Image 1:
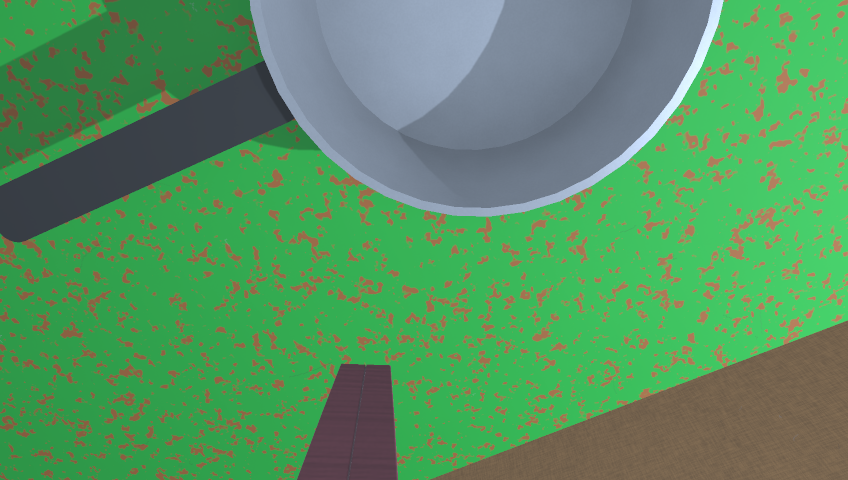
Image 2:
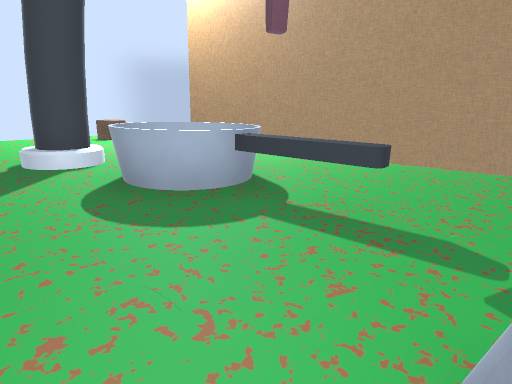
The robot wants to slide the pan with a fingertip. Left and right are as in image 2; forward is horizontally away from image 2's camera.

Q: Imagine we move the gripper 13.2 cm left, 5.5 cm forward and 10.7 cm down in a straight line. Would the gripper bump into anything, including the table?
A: Yes.
